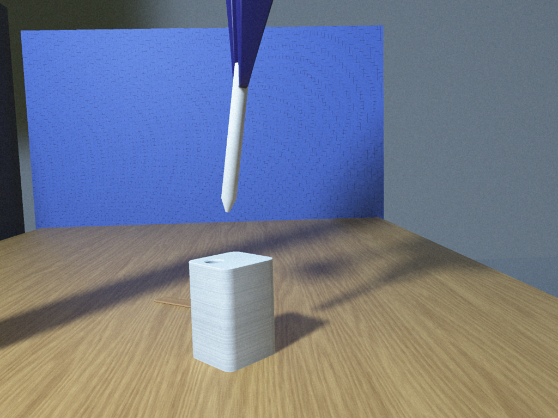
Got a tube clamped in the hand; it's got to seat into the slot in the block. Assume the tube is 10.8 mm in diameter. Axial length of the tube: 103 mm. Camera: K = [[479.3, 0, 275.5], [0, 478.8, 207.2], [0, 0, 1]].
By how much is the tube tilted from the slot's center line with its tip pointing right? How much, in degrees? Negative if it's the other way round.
-8
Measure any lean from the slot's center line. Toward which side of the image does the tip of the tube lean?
Left
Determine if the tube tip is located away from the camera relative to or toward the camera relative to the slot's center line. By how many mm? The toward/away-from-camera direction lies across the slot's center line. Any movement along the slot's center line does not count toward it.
Unclear from this view: probably between 2 mm toward and 13 mm away. I'd look again from closer, or from another side.
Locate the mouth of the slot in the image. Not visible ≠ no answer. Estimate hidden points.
(214, 261)
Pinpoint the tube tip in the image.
(227, 212)
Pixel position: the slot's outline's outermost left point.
(205, 261)
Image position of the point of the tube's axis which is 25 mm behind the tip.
(231, 177)
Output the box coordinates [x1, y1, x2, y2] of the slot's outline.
[205, 259, 222, 263]
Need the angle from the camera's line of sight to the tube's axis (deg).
84
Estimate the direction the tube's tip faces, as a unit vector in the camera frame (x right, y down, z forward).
[-0.11, 0.99, 0.09]
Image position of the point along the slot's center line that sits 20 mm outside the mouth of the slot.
(213, 233)
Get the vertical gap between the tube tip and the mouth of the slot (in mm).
35
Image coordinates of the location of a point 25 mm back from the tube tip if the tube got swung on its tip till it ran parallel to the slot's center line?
(226, 176)
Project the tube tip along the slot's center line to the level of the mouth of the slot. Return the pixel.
(229, 260)
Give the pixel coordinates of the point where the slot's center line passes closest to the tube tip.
(212, 213)
